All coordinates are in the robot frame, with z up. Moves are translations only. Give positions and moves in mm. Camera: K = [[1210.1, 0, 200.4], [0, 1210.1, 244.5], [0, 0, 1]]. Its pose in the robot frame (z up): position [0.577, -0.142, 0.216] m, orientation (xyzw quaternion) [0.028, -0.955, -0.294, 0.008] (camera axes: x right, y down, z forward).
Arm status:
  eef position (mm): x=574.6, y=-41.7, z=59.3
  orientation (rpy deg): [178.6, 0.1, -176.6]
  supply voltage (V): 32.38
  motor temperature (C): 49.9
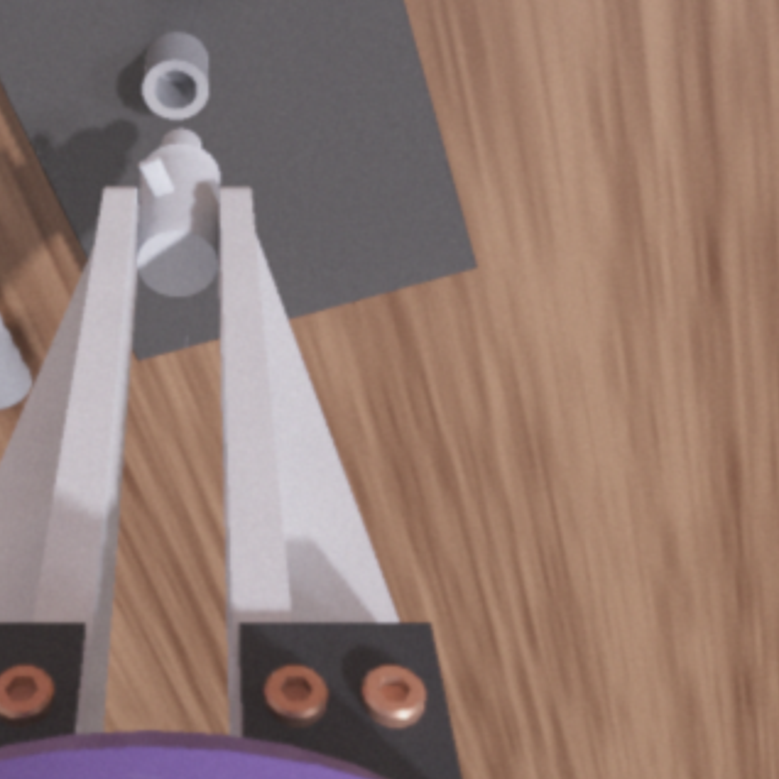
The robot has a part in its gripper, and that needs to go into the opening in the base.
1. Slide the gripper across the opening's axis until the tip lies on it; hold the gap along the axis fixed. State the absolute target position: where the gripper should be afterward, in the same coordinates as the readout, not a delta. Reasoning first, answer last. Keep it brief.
Now at x=574.6, y=-41.7, z=59.3
Move by x=1.3, y=-3.9, z=0.0
x: 574.6 + 1.3 = 575.9
y: -41.7 - 3.9 = -45.6
z: 59.3 + 0.0 = 59.3
Answer: x=575.9, y=-45.6, z=59.3
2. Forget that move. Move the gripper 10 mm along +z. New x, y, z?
x=574.6, y=-41.7, z=69.3
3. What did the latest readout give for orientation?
[178.6, 0.1, -176.6]
